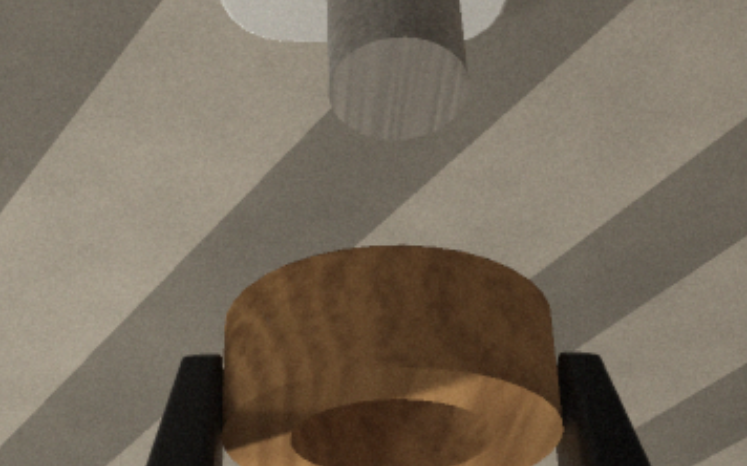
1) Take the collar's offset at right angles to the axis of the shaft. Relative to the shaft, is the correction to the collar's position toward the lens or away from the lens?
Toward the lens

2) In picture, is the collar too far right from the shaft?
No

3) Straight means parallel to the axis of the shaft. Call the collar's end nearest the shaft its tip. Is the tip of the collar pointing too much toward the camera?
Yes

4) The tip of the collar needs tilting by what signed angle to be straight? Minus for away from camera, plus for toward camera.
-8°
